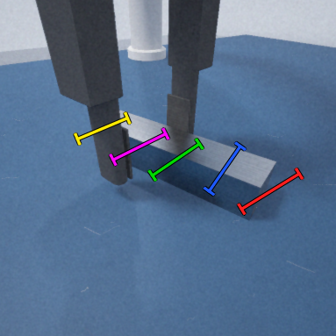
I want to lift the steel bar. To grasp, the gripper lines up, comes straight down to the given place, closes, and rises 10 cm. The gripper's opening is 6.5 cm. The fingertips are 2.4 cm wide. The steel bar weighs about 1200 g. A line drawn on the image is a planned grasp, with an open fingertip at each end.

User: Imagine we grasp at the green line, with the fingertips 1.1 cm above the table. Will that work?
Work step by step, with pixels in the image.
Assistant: Open fingertips: (152, 175) and (199, 143)
Way in: clear.
The fingers overlap it by 2.0 cm from their tips.
Width at the pads: 3.5 cm
Once gripped, the pads press on it head-on.
Weight: about 1200 g
Center of mass: (173, 155), 0.2 cm horizontally from the middle of where it's gripped
The pads can hold that.
Answer: Yes.
